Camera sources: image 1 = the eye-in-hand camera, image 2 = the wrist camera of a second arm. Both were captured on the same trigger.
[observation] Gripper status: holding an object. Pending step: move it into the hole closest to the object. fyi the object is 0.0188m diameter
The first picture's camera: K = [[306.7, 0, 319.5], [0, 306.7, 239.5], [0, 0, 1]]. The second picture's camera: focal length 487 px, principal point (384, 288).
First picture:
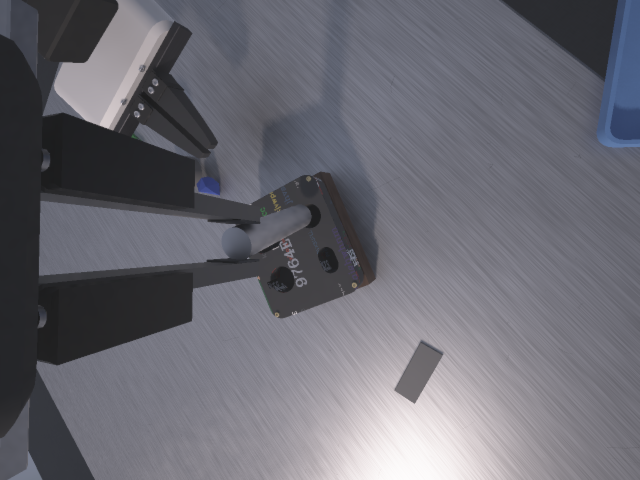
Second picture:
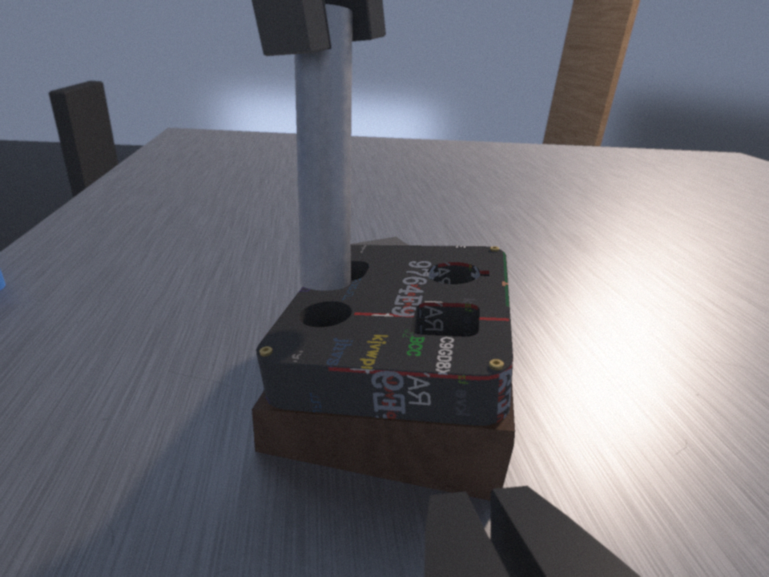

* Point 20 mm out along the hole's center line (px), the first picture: (300, 216)
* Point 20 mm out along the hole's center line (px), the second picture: (319, 267)
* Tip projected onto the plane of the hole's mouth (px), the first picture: (306, 216)
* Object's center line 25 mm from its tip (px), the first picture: (287, 221)

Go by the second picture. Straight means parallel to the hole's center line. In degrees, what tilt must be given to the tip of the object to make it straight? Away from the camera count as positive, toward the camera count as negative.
+7°

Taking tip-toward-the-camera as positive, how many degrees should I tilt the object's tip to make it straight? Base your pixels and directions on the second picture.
-7 degrees
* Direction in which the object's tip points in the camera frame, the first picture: [0.32, -0.24, 0.92]
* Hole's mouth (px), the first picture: (309, 216)
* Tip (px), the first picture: (300, 216)
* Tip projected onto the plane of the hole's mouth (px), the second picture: (329, 314)

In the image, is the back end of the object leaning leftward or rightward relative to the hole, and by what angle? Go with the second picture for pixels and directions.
Rightward, 7°

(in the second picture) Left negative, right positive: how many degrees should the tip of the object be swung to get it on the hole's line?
7°
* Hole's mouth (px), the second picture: (325, 313)
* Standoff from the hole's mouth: 14 mm
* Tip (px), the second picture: (325, 282)
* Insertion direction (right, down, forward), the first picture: [0.33, -0.07, 0.94]
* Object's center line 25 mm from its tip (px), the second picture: (324, 216)

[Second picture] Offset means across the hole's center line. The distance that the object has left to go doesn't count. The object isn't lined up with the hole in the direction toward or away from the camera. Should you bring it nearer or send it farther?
Farther

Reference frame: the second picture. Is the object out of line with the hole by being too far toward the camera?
Yes
